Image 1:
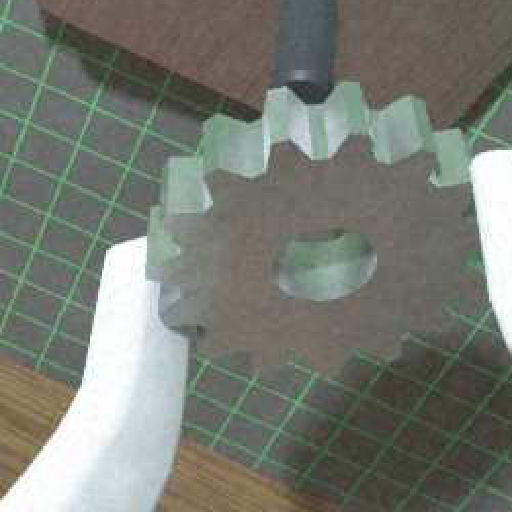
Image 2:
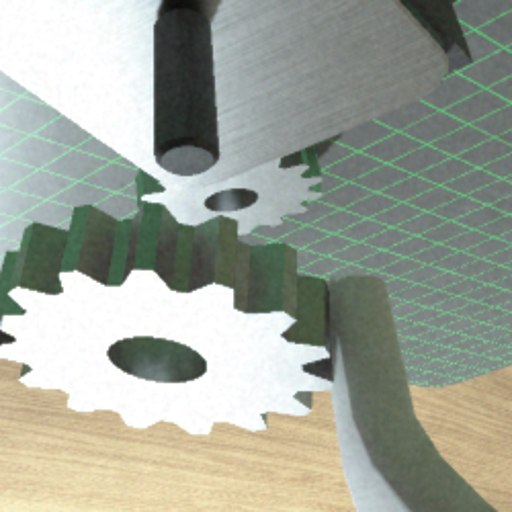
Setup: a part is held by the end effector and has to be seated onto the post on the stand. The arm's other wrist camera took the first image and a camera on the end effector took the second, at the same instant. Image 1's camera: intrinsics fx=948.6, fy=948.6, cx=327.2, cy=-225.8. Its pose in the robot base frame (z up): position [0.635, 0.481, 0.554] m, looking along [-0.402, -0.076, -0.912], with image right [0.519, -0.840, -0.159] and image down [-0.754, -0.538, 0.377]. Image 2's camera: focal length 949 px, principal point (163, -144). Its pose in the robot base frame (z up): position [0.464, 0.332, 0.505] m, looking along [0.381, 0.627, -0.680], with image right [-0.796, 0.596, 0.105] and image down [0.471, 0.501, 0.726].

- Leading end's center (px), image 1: (318, 208)
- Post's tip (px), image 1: (301, 98)
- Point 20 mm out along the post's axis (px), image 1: (293, 211)
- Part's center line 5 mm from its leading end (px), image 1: (322, 241)
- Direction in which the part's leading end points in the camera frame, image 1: [-0.11, -0.42, 0.90]
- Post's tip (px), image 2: (187, 161)
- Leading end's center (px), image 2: (165, 294)
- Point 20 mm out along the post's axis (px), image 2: (192, 293)
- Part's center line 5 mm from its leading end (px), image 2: (160, 332)
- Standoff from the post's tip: 20.3 mm
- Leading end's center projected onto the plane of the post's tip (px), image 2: (163, 160)
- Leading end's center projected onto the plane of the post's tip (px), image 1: (323, 94)

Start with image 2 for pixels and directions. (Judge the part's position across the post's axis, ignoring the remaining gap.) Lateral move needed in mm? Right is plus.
3.6 mm

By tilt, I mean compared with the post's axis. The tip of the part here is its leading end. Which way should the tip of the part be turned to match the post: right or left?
Left

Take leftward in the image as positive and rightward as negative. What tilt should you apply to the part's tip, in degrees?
8°

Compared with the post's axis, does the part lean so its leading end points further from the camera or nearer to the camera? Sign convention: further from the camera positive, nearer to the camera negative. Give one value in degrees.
1

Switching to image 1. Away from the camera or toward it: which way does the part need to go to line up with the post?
away

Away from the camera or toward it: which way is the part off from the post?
toward
